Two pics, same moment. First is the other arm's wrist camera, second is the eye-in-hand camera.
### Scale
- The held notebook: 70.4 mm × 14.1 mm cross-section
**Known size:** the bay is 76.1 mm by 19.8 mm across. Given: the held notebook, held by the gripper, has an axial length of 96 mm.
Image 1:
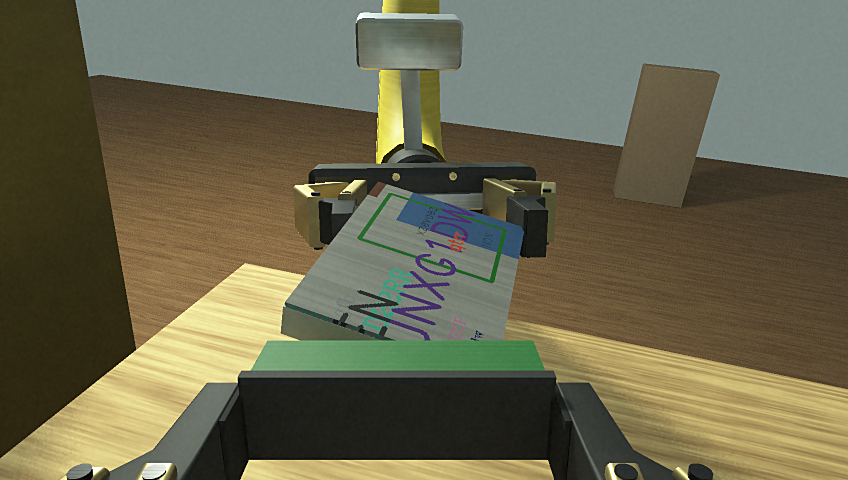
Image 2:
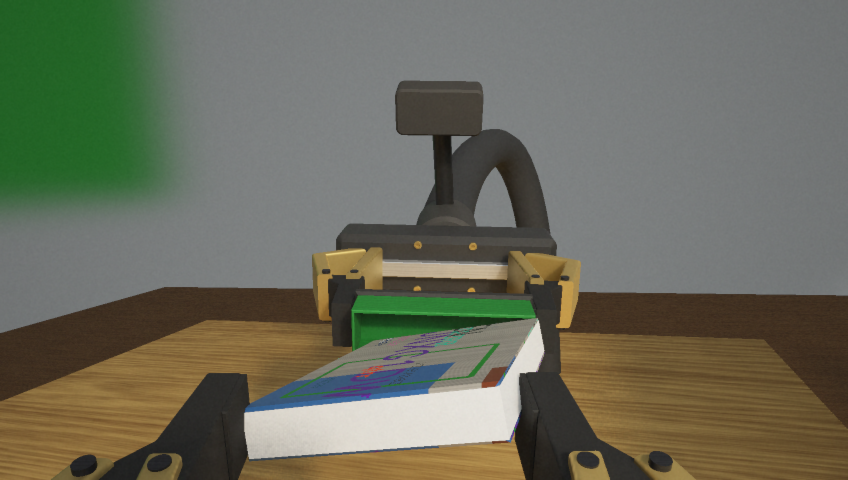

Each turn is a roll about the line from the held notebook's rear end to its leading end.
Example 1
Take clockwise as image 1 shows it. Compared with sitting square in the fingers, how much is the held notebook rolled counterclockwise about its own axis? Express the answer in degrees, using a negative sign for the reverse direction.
-11

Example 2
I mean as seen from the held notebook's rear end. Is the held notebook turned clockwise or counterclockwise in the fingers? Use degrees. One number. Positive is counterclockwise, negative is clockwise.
11

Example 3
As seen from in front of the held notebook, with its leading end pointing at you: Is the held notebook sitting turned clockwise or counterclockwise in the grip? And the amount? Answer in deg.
11 degrees clockwise

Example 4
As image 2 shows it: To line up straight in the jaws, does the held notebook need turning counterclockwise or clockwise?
clockwise
